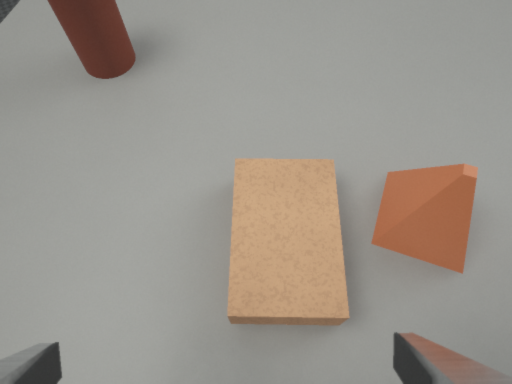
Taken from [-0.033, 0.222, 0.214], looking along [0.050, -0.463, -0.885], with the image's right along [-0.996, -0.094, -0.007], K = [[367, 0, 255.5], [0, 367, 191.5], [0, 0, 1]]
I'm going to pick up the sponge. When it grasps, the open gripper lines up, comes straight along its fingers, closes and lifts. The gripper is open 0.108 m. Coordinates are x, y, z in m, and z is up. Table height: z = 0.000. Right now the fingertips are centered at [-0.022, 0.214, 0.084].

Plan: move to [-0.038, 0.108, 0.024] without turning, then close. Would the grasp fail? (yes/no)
no

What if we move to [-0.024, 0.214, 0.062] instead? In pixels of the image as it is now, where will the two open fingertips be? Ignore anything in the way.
[93, 363] and [380, 355]

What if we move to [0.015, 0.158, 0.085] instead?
[16, 196] and [288, 189]
